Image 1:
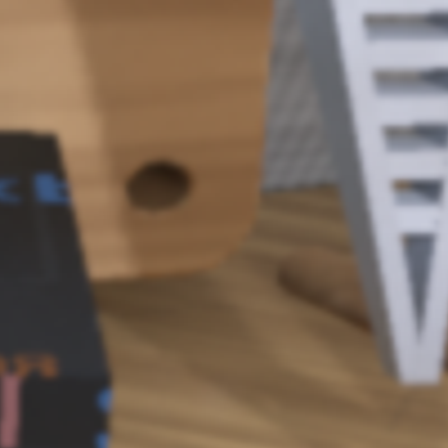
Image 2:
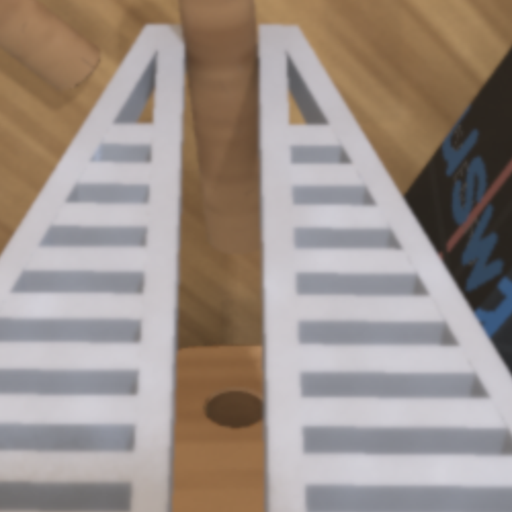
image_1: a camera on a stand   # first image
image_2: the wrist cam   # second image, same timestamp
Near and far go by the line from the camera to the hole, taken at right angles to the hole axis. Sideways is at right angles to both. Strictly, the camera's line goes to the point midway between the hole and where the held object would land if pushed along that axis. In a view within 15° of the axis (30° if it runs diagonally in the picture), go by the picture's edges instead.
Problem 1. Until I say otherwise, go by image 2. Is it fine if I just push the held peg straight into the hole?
No. Tilt the held peg's tail end 4° to the right, pivoting on its leading end. Then guide it straight in.
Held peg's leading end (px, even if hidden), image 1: (305, 270)
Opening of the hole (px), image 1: (159, 188)
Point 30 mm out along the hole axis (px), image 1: (280, 255)
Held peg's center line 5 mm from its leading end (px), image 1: (330, 282)
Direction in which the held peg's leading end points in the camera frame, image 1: [-0.44, -0.31, 0.84]
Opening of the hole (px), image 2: (235, 407)
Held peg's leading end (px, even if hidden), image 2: (239, 238)
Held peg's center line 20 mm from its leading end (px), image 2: (228, 122)
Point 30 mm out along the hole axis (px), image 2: (238, 269)
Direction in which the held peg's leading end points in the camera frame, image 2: [0.08, 0.71, 0.70]
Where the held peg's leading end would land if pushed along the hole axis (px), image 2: (236, 407)
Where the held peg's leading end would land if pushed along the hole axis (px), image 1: (158, 188)
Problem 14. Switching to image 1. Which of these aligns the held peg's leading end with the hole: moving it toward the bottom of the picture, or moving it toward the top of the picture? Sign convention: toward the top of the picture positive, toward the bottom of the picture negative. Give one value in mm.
0.1
